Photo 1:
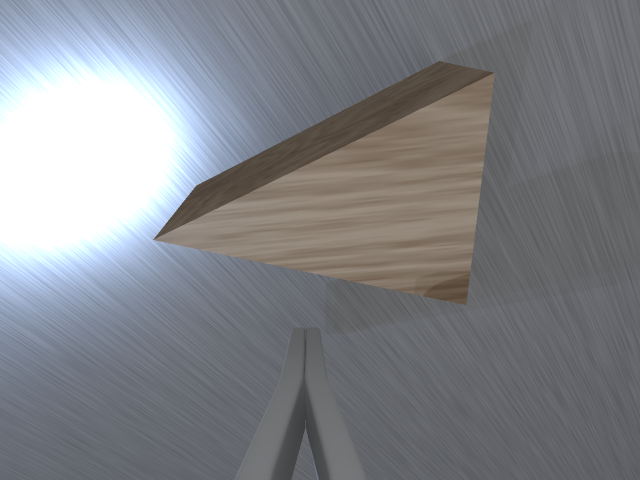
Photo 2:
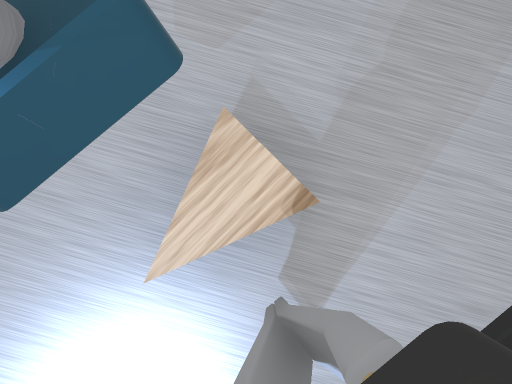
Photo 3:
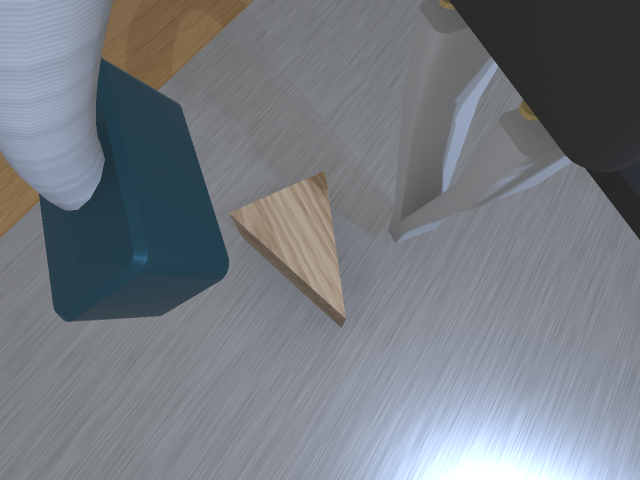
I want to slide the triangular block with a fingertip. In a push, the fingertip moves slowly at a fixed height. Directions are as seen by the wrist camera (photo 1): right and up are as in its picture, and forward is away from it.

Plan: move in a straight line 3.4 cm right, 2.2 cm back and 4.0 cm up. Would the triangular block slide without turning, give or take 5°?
No.
